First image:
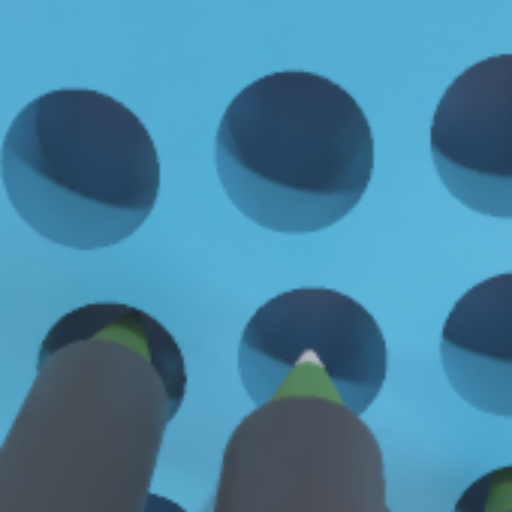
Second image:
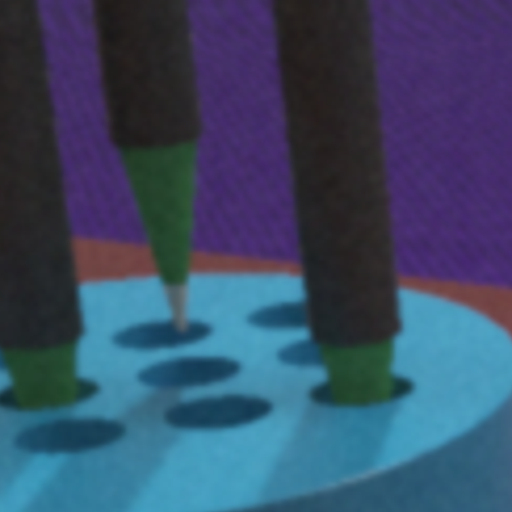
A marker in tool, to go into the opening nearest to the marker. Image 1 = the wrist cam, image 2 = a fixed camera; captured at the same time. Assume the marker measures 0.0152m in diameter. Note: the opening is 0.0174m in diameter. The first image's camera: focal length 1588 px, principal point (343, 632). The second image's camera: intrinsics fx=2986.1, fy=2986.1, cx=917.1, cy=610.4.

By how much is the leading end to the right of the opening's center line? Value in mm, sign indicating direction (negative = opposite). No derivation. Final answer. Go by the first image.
-0.4

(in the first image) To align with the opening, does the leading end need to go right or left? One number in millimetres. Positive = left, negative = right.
-0.4

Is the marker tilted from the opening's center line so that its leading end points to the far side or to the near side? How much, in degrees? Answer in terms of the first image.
0.0 deg

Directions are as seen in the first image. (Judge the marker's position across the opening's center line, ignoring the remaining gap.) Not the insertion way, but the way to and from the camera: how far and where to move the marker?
2.7 mm farther from the camera

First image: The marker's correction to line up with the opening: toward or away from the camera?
Away

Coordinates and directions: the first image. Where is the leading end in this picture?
(309, 356)

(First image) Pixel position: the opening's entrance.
(312, 360)

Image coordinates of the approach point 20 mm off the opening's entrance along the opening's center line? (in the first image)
(309, 423)

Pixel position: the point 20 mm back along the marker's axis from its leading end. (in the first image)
(305, 422)

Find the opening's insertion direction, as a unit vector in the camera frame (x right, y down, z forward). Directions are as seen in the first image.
[0.00, -0.48, 0.88]

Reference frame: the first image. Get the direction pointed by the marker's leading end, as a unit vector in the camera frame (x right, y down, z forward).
[0.00, -0.48, 0.88]

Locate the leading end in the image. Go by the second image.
(181, 329)

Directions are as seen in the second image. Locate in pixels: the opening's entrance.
(189, 371)

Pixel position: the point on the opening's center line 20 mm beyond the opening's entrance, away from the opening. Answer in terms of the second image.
(174, 256)

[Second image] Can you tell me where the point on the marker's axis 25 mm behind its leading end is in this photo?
(162, 183)

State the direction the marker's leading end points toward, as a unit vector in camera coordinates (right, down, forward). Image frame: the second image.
[0.03, 0.92, 0.39]

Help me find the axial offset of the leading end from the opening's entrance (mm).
6.7

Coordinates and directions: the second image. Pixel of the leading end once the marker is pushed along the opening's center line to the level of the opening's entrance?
(186, 367)

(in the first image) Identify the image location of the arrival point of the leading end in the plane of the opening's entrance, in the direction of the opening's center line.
(310, 337)
